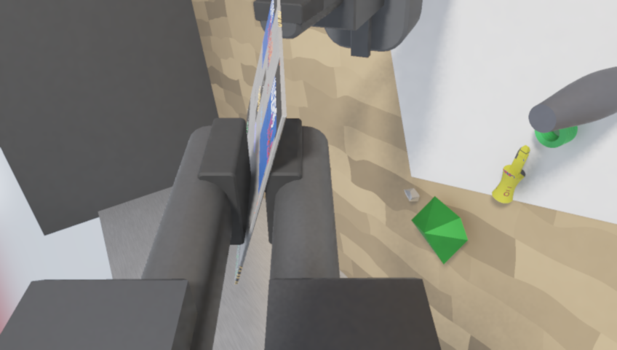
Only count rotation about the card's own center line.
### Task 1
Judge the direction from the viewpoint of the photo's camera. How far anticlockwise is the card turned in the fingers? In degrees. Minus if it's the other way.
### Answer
-15.3
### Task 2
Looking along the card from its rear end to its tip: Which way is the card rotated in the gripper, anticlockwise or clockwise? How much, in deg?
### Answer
clockwise, 15.3°
